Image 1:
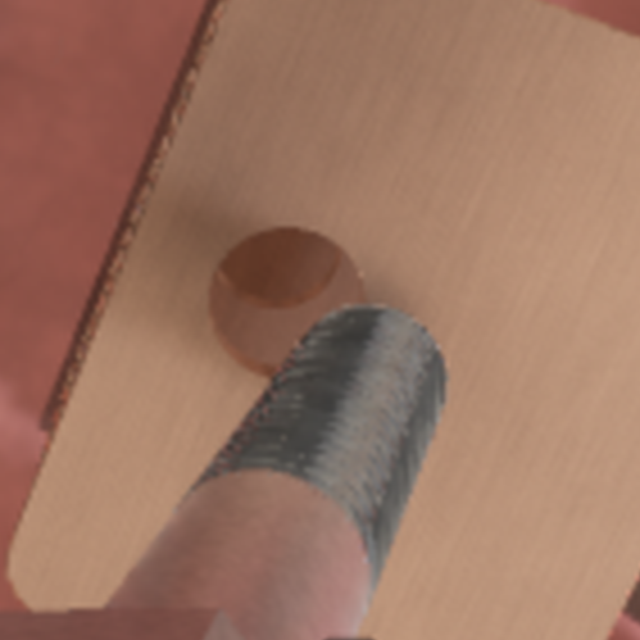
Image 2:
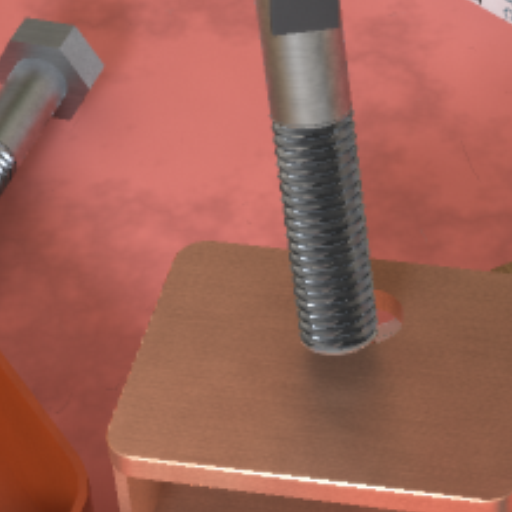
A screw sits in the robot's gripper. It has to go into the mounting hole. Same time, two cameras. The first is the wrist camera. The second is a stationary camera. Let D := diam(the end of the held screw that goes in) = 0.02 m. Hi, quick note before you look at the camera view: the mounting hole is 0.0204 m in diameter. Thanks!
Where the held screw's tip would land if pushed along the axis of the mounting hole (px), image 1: [367, 365]
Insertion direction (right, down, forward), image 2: [0.00, 0.75, 0.66]
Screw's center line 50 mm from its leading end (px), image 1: [292, 518]
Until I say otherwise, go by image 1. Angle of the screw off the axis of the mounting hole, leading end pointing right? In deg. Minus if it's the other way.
14
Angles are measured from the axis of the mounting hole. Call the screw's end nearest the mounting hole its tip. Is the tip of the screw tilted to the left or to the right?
The tip is tilted to the right.
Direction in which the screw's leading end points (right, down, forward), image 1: [0.34, -0.22, 0.91]
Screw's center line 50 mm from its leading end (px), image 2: [317, 158]
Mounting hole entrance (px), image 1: [286, 304]
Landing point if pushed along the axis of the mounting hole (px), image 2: [340, 349]
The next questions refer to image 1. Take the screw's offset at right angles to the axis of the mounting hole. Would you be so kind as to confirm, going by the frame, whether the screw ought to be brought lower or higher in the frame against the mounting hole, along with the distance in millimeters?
Higher, 8 mm
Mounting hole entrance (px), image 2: [364, 315]
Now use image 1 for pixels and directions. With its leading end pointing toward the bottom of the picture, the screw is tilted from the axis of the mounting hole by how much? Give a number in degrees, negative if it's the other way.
-2
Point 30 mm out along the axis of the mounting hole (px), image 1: [296, 363]
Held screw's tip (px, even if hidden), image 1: [370, 374]
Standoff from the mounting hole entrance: 0.005 m
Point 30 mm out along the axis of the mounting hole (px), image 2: [360, 228]
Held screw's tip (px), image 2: [339, 335]
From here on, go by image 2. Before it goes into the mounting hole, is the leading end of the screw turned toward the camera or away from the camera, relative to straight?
toward
